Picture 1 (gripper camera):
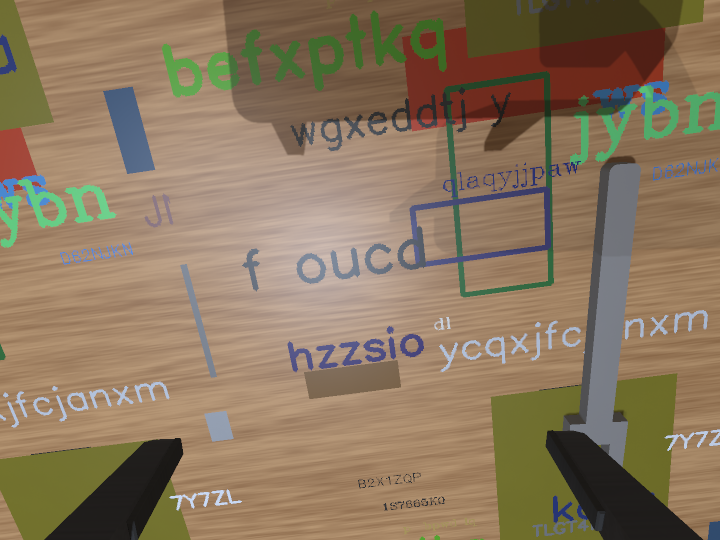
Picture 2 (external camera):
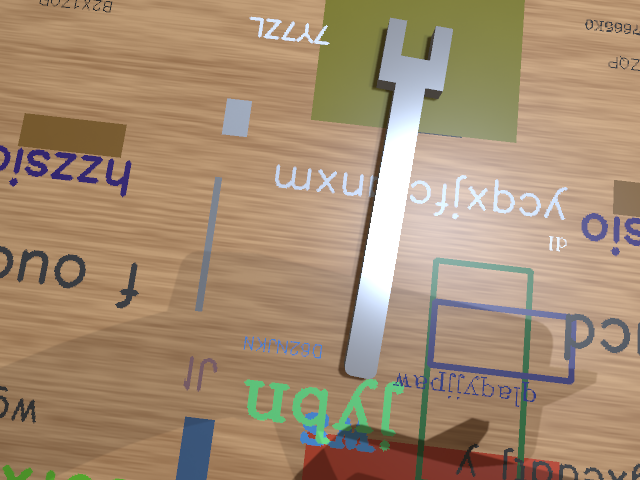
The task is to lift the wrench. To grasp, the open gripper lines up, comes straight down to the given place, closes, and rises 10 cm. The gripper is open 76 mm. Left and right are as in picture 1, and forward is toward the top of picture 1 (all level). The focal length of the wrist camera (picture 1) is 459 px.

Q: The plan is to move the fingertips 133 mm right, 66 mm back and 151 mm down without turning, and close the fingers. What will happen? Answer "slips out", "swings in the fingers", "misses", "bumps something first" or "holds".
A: holds

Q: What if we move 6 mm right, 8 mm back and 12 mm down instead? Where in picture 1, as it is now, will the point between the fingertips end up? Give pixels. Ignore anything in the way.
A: [387, 435]

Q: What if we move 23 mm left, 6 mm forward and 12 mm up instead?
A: [237, 458]
